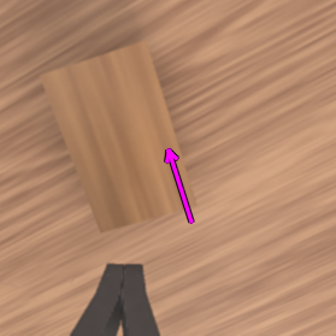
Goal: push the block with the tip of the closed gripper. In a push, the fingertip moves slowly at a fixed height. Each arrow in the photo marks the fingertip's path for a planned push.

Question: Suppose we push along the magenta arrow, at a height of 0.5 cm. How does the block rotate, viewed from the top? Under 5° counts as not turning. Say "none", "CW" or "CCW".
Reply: CCW
